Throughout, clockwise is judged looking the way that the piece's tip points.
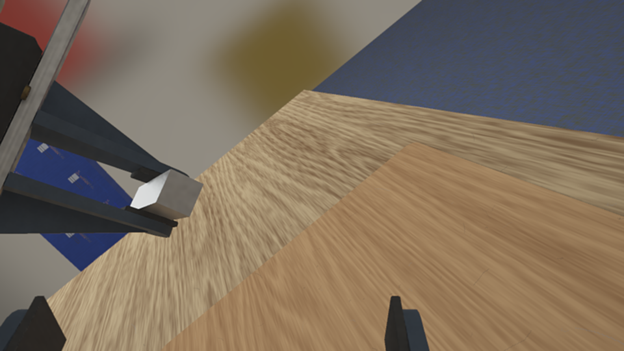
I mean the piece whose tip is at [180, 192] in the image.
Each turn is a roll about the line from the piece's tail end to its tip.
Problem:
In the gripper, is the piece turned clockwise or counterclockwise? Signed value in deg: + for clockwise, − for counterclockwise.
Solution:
-4.8
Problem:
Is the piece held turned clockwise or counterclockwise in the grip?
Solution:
counterclockwise
